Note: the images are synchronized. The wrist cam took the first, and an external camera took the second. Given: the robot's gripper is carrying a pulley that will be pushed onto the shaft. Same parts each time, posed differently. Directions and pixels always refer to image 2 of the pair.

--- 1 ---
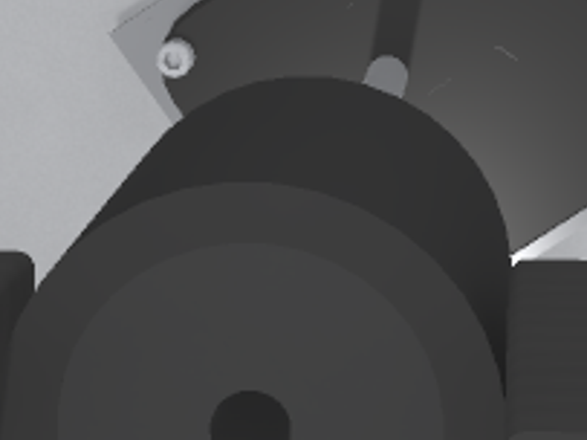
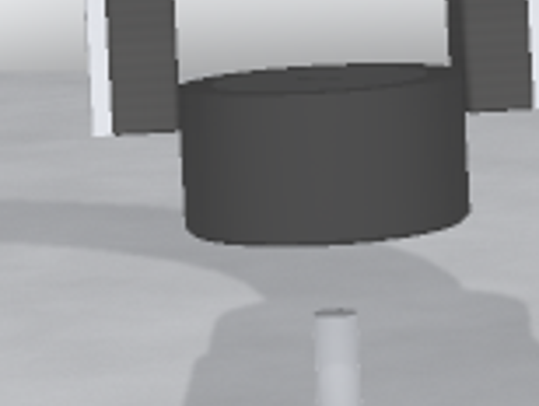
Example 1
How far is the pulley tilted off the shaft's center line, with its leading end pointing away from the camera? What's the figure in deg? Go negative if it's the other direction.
0
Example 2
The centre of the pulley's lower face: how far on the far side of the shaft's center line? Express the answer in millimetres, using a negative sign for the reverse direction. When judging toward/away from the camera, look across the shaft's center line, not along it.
+1.9

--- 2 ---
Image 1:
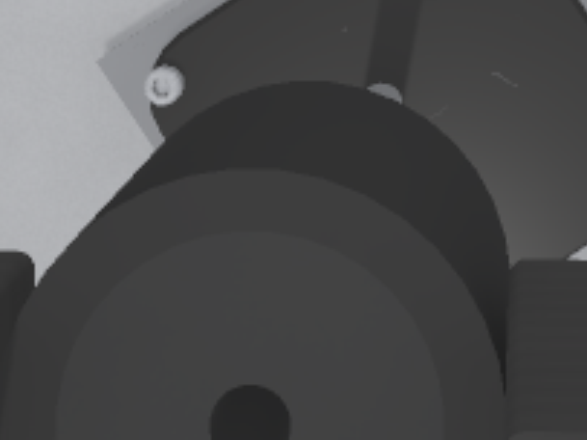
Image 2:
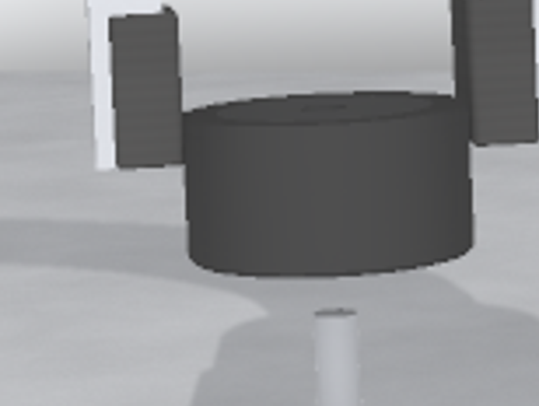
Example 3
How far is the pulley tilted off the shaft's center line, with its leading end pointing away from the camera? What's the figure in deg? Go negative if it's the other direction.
0
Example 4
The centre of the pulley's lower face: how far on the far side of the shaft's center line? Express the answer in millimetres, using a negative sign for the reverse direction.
0.0

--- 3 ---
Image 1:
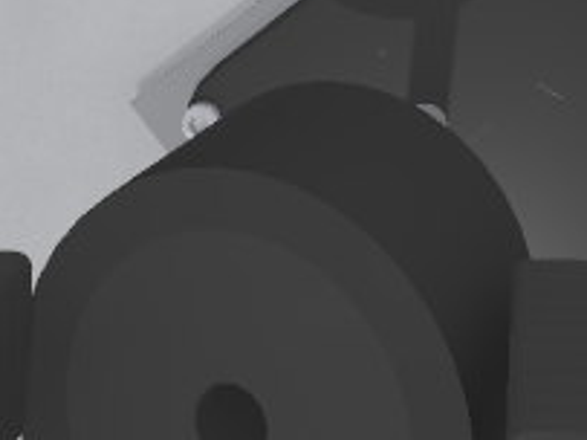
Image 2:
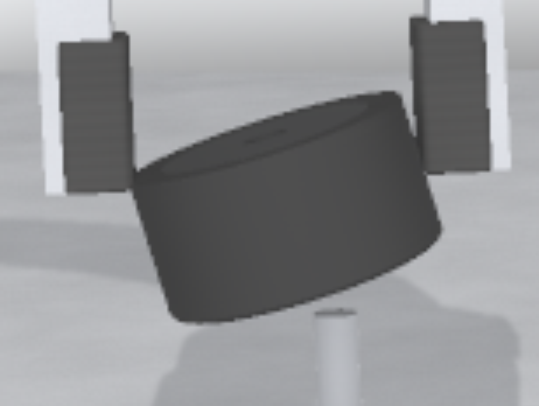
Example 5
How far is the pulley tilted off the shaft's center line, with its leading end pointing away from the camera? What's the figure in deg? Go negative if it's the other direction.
+1
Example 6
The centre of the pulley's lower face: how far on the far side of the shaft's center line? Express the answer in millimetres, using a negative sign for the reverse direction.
+1.8

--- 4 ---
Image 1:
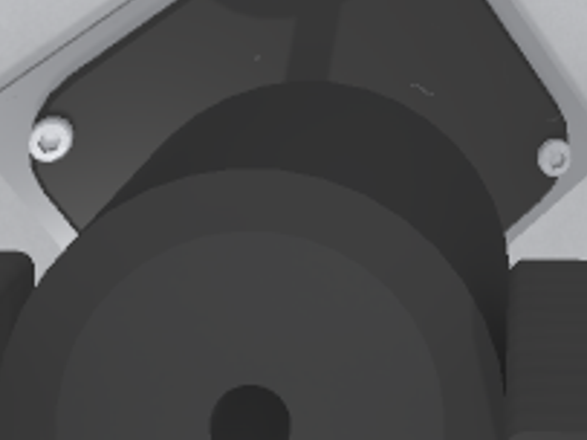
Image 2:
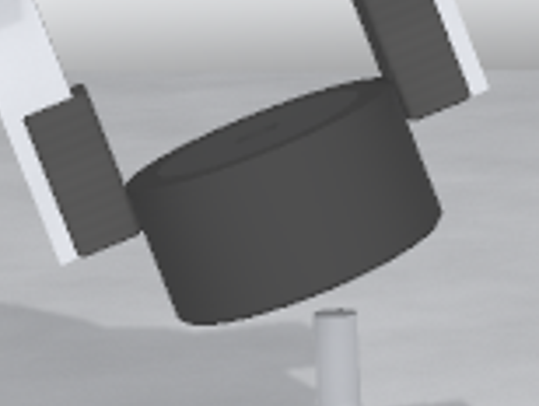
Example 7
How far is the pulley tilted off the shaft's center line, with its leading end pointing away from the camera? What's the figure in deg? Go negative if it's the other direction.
+2
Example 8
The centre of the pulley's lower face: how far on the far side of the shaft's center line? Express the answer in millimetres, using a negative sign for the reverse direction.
+2.1

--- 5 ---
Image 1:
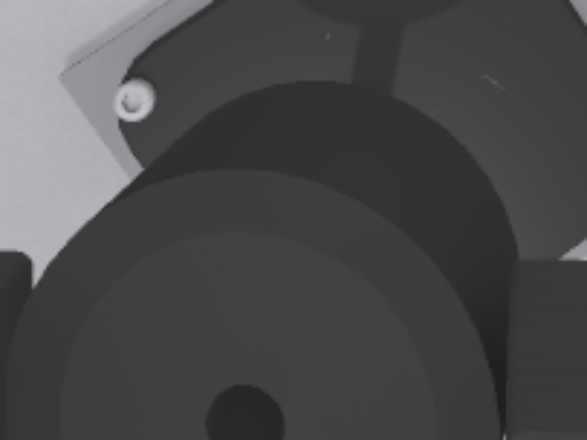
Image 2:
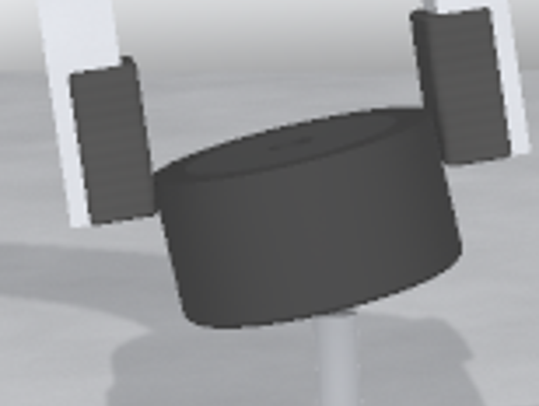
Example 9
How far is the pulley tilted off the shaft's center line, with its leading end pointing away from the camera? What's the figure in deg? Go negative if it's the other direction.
+1
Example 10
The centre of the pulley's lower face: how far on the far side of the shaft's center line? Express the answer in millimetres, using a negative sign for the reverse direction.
-0.5
